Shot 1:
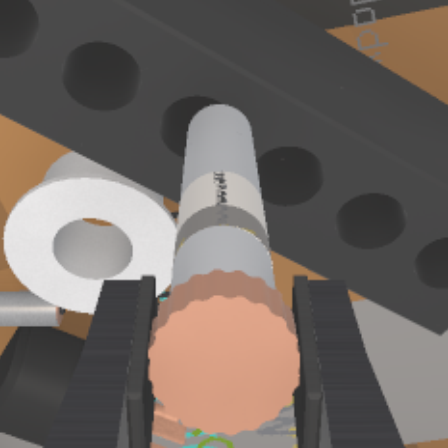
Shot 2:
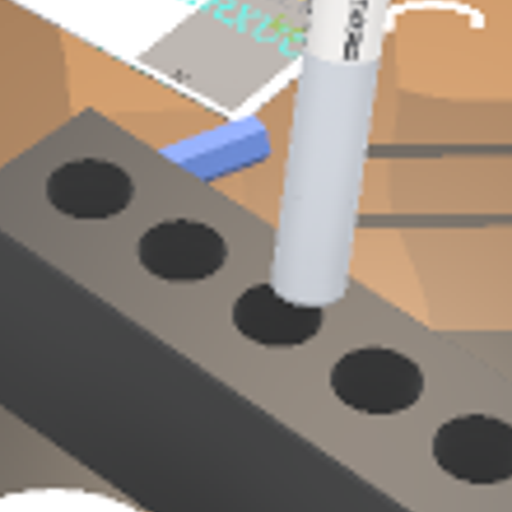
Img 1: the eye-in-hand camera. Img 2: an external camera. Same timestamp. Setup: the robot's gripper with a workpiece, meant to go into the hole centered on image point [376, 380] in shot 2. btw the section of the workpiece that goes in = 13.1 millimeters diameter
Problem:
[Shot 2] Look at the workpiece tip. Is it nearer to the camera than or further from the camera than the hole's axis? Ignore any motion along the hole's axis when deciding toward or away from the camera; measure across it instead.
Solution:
Further
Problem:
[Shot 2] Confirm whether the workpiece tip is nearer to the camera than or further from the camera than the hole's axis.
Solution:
Further
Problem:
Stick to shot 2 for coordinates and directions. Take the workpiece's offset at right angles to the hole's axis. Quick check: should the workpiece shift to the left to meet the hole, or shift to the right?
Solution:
It should shift to the right.
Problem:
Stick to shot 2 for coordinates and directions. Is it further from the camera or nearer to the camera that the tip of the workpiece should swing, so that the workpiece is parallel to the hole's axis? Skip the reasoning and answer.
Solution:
Further
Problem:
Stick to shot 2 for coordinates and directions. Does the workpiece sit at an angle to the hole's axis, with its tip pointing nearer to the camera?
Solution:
Yes
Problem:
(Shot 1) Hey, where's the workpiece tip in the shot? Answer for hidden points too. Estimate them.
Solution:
(219, 134)
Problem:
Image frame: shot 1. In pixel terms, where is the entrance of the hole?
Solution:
(287, 176)
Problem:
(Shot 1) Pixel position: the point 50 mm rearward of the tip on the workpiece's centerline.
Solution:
(221, 220)
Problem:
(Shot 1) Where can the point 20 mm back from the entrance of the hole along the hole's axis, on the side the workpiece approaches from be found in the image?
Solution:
(292, 236)
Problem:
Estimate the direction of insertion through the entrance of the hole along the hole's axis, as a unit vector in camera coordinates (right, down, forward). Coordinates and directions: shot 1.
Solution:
[0.00, -0.56, 0.83]
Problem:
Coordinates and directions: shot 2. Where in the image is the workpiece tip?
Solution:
(307, 291)
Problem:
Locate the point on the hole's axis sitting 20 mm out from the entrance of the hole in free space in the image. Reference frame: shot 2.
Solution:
(386, 298)
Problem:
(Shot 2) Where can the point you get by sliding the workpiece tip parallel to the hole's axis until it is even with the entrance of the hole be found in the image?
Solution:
(305, 311)
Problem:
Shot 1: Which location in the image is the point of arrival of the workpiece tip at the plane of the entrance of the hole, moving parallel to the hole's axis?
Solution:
(219, 121)
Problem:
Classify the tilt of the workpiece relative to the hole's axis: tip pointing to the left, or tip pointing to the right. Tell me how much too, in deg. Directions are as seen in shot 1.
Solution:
Left, 2°
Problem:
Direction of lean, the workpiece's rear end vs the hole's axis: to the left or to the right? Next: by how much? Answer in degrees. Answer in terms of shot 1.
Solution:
Right, 2°
